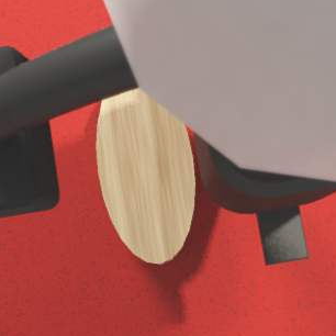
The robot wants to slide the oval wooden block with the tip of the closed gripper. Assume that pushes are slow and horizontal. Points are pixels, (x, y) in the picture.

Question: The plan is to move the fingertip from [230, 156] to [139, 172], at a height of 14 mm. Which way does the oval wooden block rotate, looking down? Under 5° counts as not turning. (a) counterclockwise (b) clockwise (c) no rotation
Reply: c
